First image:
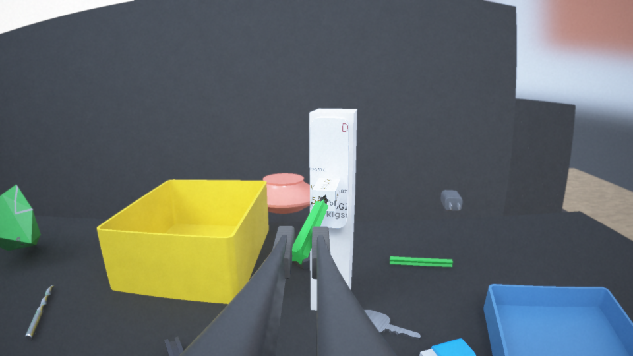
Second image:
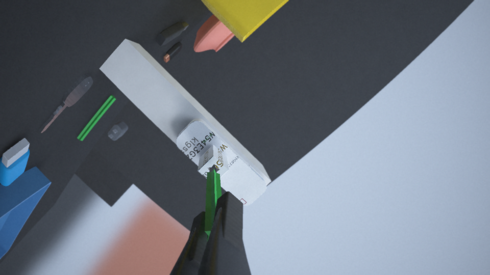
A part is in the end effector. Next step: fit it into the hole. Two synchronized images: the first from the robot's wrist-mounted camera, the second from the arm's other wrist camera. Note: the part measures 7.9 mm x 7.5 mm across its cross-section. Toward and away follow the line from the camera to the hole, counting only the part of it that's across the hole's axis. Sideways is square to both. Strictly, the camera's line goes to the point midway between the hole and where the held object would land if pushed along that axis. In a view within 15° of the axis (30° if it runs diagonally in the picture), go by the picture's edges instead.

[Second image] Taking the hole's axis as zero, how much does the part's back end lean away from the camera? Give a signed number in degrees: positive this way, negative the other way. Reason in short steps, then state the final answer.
If it were straight, the part would be seen about 21° from end-on
It's seen about 21° from end-on
Its back end leans 21 - 21 = 0°
Answer: 0
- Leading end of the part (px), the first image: [321, 205]
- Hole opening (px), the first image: [323, 200]
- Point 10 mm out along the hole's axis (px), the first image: [321, 206]
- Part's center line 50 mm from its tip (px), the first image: [305, 240]
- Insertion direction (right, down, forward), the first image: [0.16, -0.25, 0.95]
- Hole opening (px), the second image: [213, 170]
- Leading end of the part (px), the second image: [213, 175]
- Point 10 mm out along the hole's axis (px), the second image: [213, 176]
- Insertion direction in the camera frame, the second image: [-0.11, -0.23, 0.97]
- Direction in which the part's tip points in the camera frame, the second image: [-0.11, -0.23, 0.97]
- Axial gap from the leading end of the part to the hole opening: 8.3 mm
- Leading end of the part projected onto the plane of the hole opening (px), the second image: [213, 170]
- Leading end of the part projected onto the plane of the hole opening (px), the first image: [323, 200]
